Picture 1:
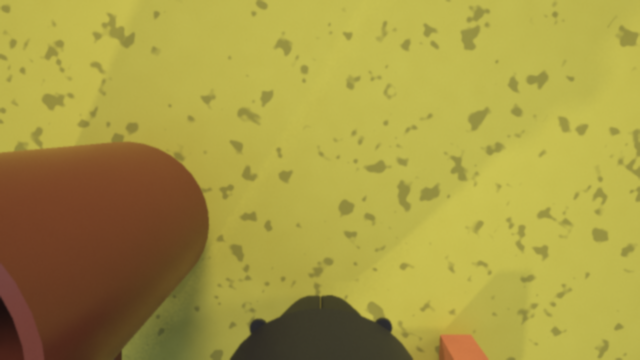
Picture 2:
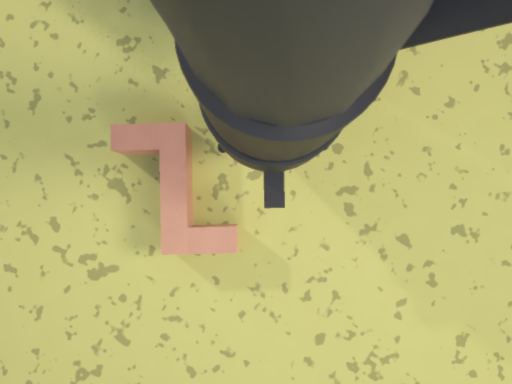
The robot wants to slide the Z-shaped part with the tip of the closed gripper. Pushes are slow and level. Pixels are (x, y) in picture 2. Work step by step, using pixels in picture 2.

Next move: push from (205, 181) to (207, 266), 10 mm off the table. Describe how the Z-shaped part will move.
Center of mass: (177, 189)
Looking along the push, its line passes 16 mm left of the center of mass.
Pushing on the left turns it clockwise.
Answer: It slides, and turns clockwise by about 15° (seen from above).
